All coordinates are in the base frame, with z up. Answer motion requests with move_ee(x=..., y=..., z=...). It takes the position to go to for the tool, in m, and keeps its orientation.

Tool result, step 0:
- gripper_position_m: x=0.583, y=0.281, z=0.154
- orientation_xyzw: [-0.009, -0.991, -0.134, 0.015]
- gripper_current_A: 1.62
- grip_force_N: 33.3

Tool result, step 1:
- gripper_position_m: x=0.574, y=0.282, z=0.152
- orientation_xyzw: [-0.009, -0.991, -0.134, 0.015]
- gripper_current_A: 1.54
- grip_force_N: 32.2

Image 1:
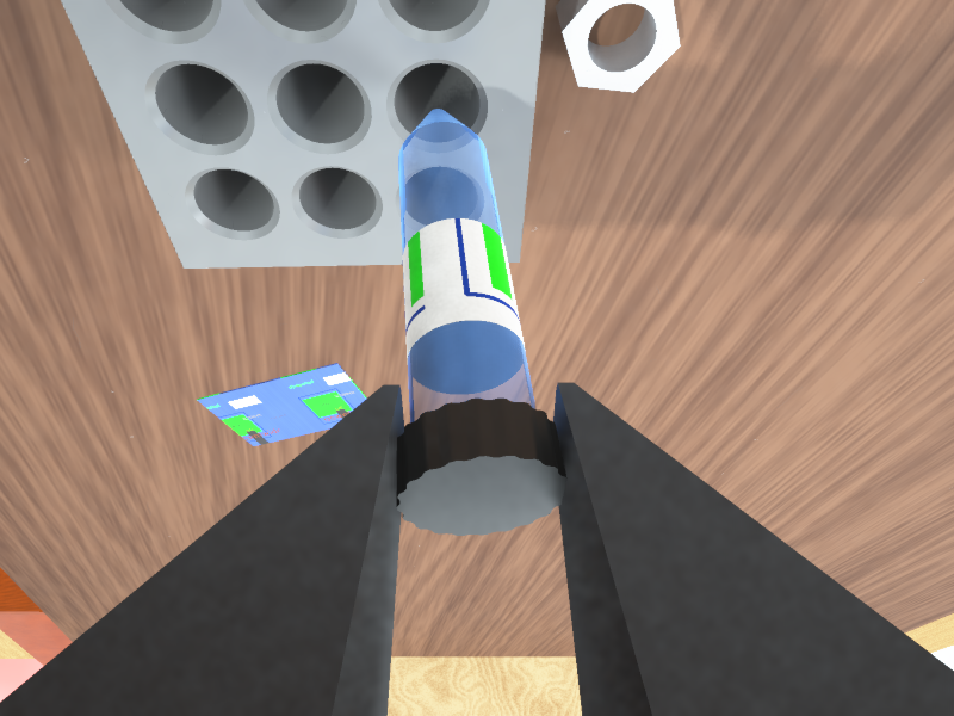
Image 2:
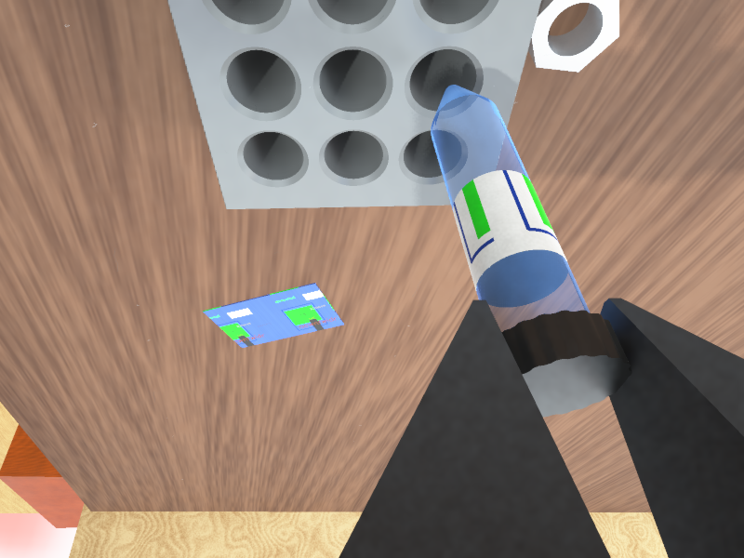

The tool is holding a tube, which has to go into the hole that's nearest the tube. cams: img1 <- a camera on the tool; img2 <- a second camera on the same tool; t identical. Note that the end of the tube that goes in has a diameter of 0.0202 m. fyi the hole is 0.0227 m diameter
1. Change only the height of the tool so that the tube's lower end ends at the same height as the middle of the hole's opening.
move_ee(x=0.574, y=0.282, z=0.138)
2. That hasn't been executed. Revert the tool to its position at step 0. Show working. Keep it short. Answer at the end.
Now at x=0.574, y=0.282, z=0.152
Move by x=0.009, y=-0.001, z=0.002
x: 0.574 + 0.009 = 0.583
y: 0.282 - 0.001 = 0.281
z: 0.152 + 0.002 = 0.154
So: move_ee(x=0.583, y=0.281, z=0.154)
